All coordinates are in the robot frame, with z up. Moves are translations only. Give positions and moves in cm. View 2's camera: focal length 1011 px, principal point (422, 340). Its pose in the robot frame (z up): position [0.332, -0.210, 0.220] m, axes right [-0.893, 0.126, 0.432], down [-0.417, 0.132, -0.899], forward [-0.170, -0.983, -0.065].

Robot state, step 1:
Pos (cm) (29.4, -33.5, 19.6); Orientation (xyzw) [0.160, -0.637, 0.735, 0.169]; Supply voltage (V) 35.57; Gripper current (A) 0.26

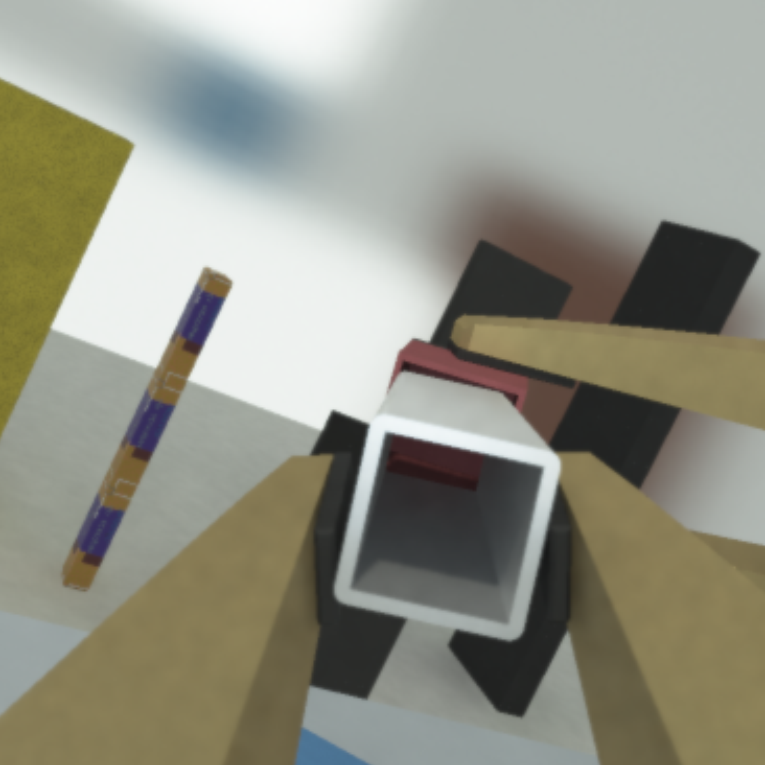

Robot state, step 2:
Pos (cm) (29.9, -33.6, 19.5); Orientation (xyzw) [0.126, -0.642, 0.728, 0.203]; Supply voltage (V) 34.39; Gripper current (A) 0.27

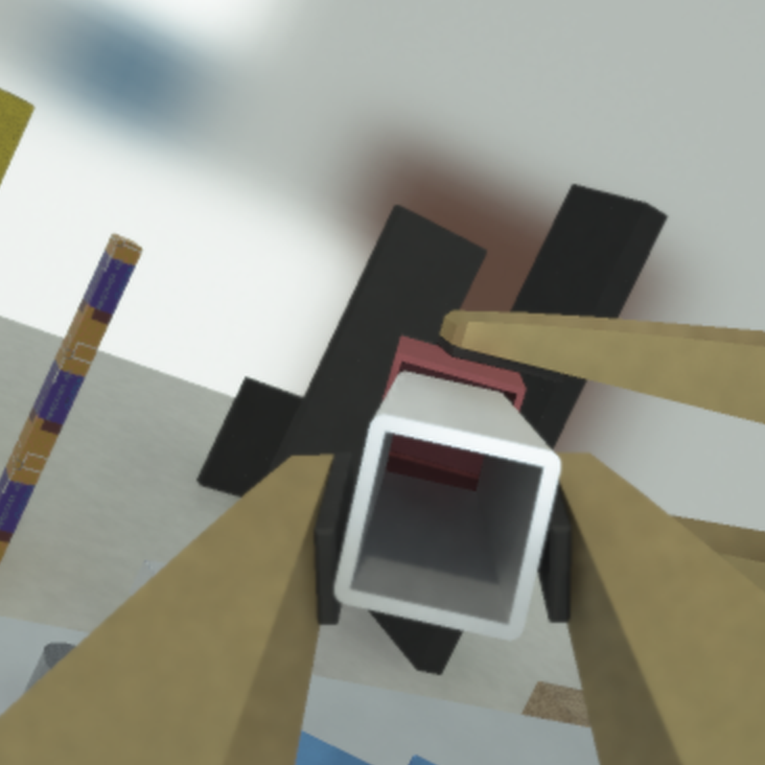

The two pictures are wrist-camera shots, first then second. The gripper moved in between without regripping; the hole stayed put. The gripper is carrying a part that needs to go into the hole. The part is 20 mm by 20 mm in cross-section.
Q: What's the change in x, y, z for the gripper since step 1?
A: (0.5, -0.1, -0.1)
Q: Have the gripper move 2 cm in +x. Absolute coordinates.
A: (31.9, -33.6, 19.5)
